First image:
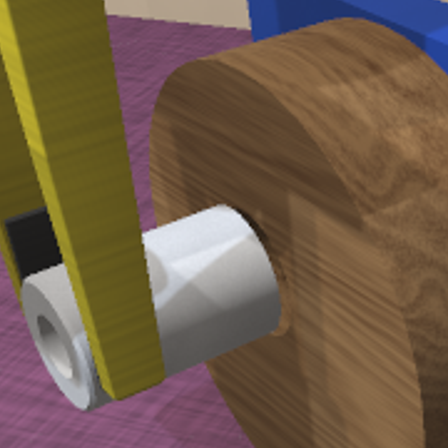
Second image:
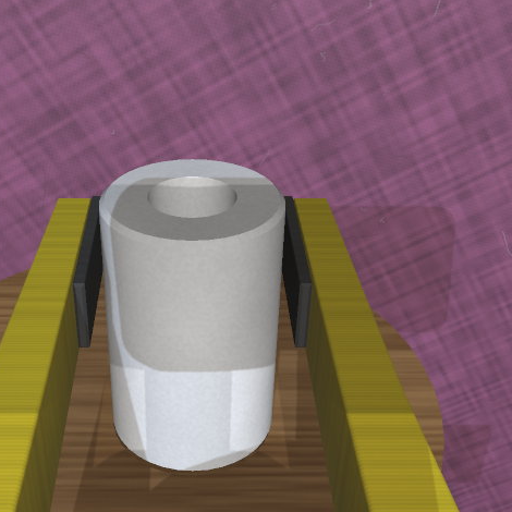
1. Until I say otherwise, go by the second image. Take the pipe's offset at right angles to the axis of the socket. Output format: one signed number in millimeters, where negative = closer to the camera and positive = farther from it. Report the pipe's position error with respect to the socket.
-2
